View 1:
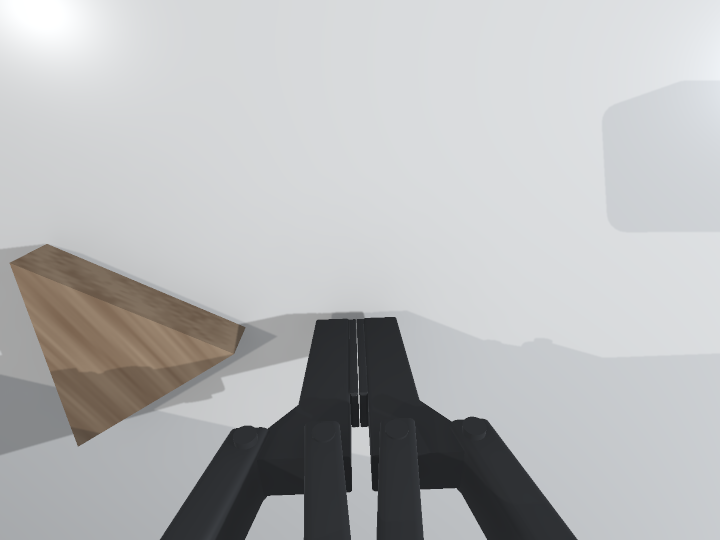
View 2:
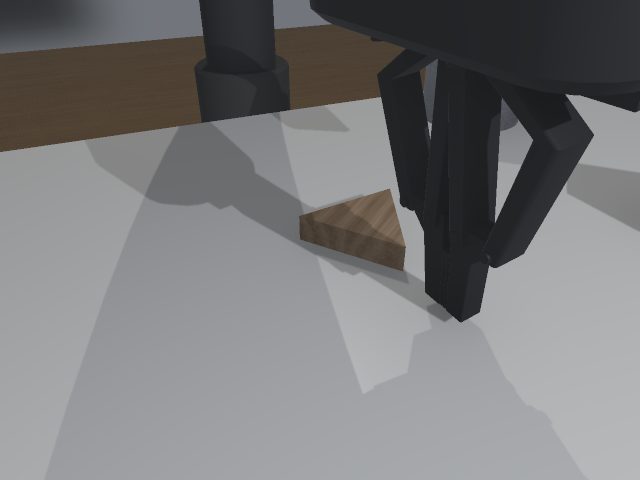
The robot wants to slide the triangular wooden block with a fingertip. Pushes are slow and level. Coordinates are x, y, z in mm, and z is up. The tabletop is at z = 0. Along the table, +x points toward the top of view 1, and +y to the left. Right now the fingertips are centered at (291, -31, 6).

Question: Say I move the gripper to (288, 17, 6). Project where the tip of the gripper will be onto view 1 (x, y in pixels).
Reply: (186, 344)

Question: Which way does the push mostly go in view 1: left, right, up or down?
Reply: left

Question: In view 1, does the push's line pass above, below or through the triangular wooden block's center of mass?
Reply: Through it

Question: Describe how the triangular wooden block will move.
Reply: It slides along with almost no turn.

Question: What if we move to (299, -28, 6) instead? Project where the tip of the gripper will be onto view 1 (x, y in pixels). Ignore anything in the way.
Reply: (342, 309)

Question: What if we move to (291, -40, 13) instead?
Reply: (388, 347)
